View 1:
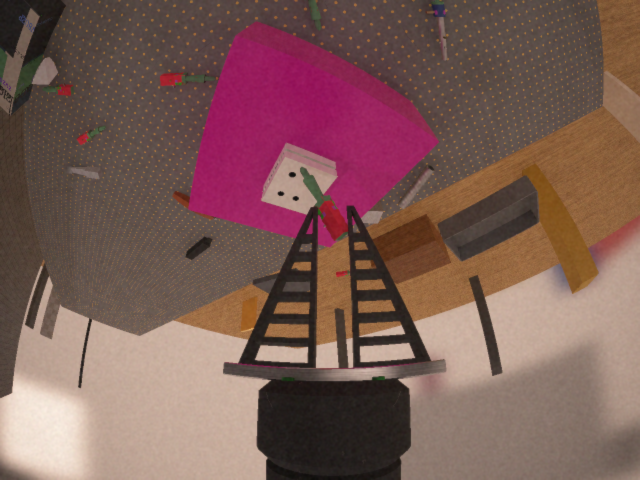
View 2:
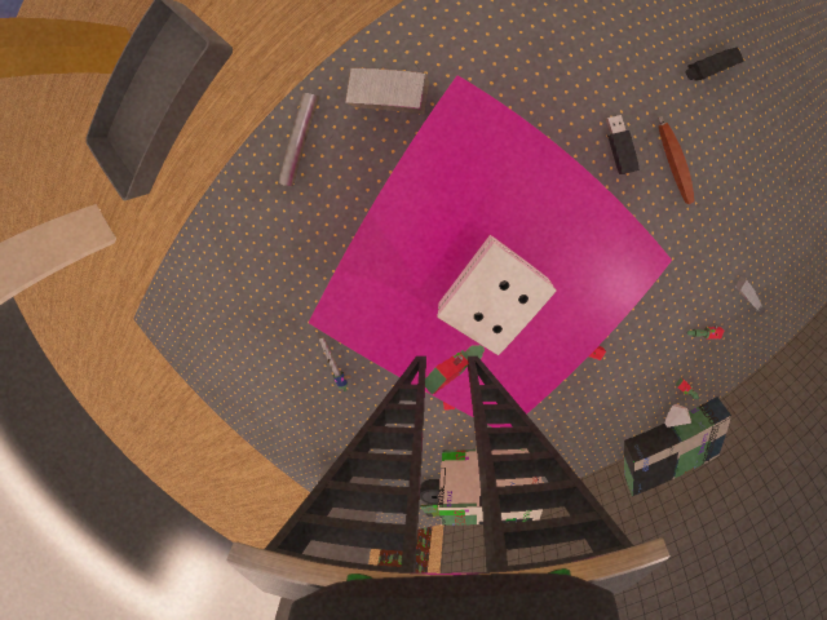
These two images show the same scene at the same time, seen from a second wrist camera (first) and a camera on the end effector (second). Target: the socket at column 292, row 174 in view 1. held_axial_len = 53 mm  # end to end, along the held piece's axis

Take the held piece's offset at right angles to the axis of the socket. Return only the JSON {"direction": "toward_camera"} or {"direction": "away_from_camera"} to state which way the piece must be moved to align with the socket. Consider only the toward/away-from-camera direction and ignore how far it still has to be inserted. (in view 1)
{"direction": "away_from_camera"}

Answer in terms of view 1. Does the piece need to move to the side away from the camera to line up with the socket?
Yes

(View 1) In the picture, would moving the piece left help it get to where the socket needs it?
Yes

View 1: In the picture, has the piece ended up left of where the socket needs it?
No

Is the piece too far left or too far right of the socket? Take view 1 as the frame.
right

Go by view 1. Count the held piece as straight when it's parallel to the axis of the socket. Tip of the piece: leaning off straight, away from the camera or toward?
Toward

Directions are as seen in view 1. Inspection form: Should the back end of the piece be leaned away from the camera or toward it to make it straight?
The back end should be leaned 13° toward the camera.

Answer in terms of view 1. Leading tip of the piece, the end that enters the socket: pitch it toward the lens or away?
Away

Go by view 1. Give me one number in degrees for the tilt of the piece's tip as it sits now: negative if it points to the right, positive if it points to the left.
+27°

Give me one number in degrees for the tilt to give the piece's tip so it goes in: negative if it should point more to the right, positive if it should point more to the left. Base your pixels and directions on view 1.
-27°
